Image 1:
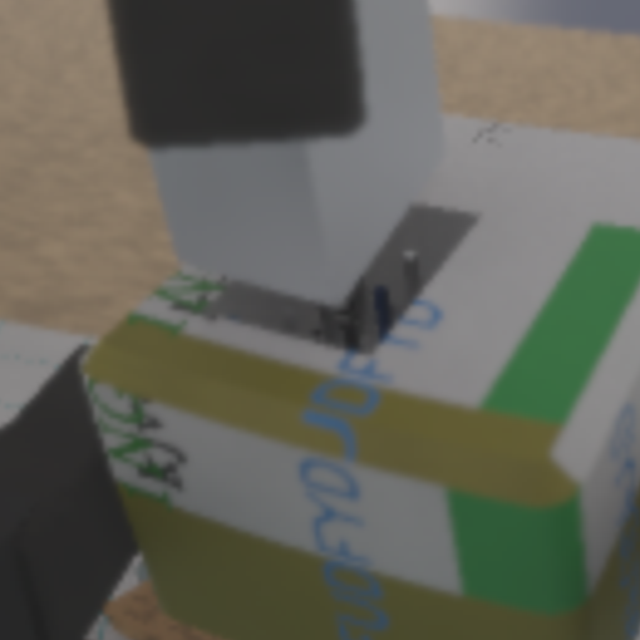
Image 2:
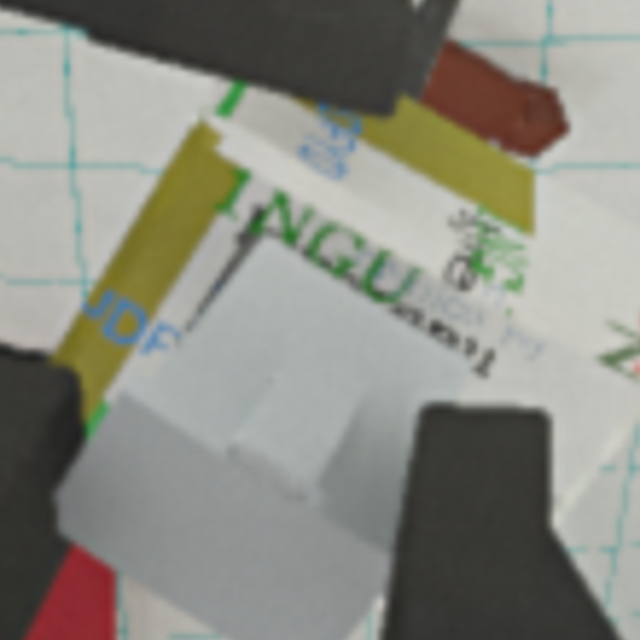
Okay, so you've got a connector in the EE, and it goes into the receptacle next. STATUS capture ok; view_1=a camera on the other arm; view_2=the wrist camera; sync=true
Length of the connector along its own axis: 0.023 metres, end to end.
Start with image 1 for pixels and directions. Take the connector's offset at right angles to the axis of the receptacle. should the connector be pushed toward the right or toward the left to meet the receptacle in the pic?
toward the right
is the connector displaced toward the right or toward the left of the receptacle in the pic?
toward the left
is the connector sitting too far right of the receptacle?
no
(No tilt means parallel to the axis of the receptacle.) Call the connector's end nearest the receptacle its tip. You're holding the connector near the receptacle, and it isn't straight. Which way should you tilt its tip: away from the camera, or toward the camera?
toward
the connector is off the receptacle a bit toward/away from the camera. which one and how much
away, 1.7 mm
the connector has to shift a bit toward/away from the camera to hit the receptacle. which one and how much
toward, 1.7 mm
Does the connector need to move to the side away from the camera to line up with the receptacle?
No
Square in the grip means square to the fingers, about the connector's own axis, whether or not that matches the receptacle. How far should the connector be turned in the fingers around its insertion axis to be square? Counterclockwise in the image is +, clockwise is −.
29°
